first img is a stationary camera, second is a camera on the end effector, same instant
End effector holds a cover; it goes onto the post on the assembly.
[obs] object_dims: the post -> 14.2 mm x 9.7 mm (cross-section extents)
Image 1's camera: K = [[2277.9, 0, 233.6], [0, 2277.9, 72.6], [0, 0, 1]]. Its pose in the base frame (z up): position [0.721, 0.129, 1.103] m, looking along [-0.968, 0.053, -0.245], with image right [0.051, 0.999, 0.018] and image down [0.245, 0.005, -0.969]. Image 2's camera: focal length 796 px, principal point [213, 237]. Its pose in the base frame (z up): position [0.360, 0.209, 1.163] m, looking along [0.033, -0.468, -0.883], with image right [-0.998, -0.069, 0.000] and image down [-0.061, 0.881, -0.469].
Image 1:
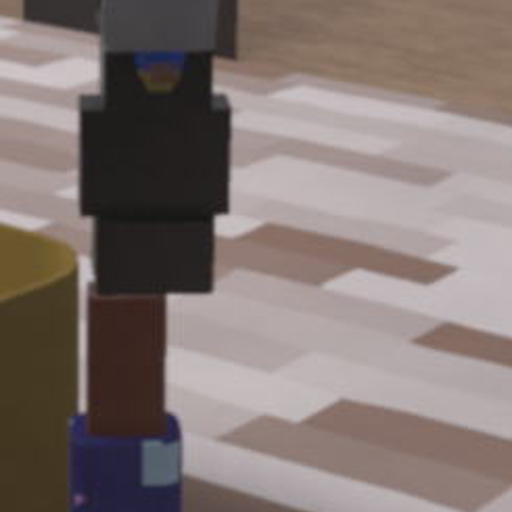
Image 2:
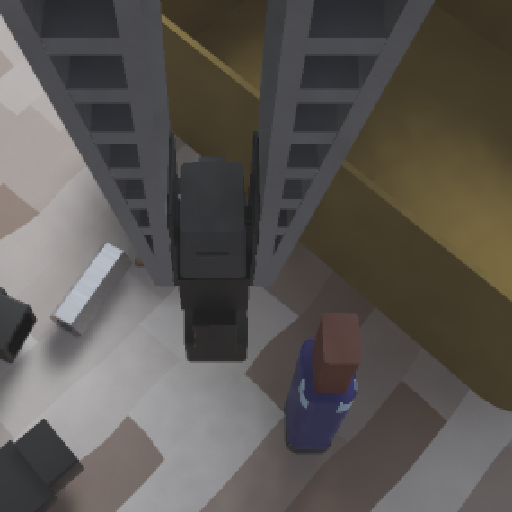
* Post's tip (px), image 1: [126, 289]
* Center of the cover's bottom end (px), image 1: [151, 280]
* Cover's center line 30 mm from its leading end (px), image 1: [154, 105]
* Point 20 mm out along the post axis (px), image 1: [127, 182]
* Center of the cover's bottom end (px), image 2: [216, 325]
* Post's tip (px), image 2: [341, 337]
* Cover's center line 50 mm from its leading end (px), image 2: [213, 229]
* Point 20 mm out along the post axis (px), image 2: [353, 308]
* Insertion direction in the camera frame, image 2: [0.00, 0.47, 0.88]
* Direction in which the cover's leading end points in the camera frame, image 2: [0.02, 0.46, 0.89]
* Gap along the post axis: 13.2 mm
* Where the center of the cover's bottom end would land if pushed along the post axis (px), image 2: [216, 343]
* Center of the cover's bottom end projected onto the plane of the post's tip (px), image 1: [151, 355]
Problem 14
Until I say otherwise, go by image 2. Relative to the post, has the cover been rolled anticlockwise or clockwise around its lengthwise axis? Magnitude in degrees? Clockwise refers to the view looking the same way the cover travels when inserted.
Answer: Anticlockwise, 1°
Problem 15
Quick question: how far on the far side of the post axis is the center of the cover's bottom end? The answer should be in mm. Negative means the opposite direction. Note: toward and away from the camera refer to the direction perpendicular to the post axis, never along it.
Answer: -9.0
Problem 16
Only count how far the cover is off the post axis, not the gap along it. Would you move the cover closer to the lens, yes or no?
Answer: No
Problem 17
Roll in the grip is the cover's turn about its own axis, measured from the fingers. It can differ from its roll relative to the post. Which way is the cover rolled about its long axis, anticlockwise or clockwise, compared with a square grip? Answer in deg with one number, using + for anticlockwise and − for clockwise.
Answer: 0
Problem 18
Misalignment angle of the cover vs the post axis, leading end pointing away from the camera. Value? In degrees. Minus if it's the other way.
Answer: 0
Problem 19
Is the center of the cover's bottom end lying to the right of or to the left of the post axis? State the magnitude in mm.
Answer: Left, 31.8 mm
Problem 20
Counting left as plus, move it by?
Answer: -31.8 mm
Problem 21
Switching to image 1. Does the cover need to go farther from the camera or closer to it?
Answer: Farther from the camera, by 32.8 mm.
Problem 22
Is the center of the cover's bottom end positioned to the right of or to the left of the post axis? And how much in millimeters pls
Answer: Right, 4.3 mm
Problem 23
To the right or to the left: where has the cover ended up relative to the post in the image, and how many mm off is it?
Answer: To the right, 4.3 mm
